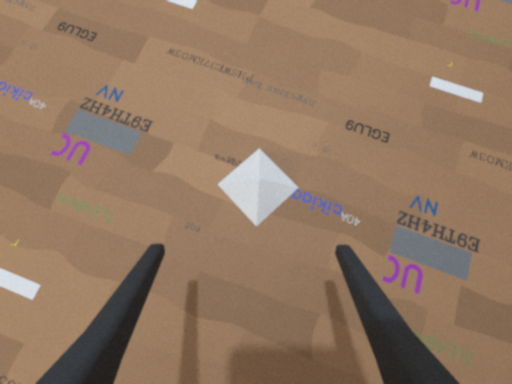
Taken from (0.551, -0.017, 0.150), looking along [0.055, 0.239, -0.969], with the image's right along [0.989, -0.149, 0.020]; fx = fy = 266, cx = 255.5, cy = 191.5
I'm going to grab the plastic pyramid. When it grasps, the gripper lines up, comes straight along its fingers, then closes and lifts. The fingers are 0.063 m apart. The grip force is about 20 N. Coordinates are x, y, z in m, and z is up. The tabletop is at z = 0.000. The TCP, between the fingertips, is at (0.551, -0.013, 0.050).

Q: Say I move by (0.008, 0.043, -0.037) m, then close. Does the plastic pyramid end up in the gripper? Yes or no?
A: No

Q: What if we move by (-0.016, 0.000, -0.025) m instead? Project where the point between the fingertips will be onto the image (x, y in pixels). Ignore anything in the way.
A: (216, 256)

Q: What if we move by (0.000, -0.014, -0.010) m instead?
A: (255, 285)

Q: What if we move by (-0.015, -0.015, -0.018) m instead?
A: (219, 291)

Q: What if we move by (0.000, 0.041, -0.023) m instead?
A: (238, 165)

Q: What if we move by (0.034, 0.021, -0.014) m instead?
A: (317, 190)

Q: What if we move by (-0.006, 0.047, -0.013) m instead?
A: (222, 147)

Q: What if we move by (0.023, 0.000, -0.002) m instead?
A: (311, 240)

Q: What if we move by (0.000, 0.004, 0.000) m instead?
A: (249, 238)
